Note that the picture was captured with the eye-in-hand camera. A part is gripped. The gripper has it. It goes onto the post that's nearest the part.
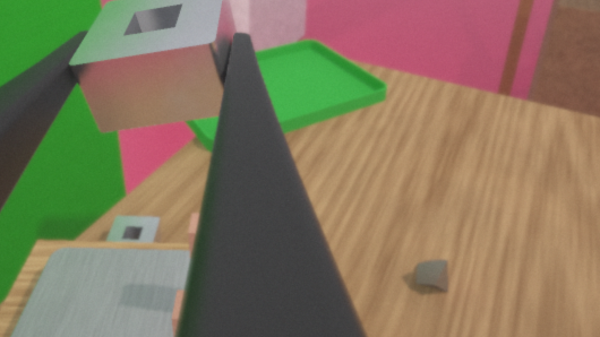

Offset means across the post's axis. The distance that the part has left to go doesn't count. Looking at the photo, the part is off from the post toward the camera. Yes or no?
No
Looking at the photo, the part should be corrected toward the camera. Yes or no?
Yes
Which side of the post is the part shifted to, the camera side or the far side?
The far side, 0.7 mm.
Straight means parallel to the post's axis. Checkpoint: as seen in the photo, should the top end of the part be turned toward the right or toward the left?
right
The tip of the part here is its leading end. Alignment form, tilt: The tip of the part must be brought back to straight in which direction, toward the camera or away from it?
The tip must be brought back 3° toward the camera.
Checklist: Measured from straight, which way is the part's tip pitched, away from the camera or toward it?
The tip is pitched 3° away from the camera.
